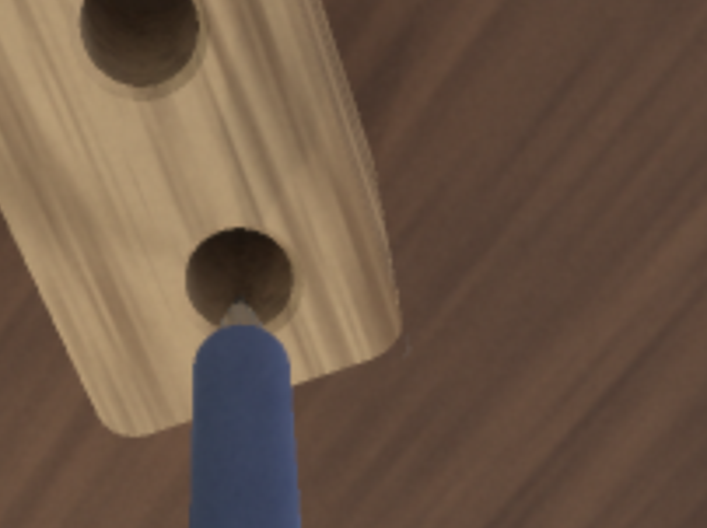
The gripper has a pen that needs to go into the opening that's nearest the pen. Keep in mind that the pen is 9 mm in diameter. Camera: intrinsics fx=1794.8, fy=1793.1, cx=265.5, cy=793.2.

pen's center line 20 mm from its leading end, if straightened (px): (242, 395)
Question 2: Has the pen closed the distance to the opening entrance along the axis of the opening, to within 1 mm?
no
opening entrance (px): (239, 284)
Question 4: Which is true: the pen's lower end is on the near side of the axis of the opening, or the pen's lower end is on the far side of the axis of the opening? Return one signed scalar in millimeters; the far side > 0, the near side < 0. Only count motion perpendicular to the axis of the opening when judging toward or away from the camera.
-1.0
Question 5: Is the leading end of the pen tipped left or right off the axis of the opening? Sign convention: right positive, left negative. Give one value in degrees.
0
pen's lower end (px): (240, 299)
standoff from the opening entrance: 5.8 mm
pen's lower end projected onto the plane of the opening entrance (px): (239, 274)
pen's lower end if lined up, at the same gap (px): (239, 309)
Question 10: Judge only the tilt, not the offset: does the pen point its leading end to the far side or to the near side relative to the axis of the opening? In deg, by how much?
0°
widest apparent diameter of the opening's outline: 109 px
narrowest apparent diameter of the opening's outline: 103 px
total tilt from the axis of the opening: 0°
